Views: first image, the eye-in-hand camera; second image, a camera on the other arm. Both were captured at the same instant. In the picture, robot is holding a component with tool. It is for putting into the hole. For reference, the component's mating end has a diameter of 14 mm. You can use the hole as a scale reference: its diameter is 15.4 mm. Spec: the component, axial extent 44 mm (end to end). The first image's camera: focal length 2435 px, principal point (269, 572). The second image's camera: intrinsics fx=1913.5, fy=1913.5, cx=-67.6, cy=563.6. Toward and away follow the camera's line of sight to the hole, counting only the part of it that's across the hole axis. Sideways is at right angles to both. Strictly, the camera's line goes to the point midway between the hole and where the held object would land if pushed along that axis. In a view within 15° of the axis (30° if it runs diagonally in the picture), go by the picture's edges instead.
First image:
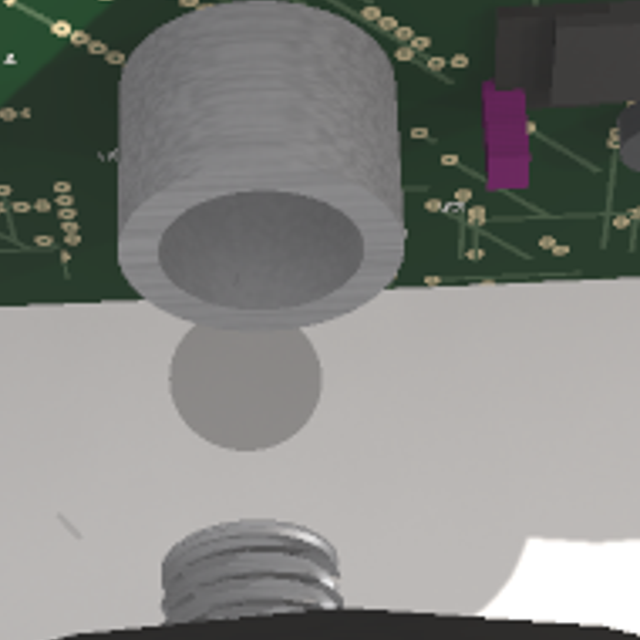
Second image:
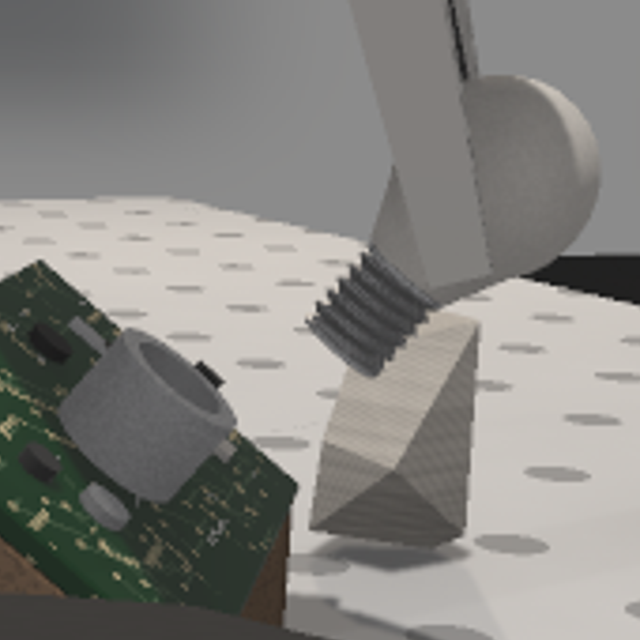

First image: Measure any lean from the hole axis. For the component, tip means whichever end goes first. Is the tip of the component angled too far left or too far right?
Too far left

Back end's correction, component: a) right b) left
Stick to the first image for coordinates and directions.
b

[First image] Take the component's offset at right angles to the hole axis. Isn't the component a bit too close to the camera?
No

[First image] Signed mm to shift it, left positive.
-1 mm

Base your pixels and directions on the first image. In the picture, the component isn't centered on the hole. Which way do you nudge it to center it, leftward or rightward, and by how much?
Rightward, 1 mm
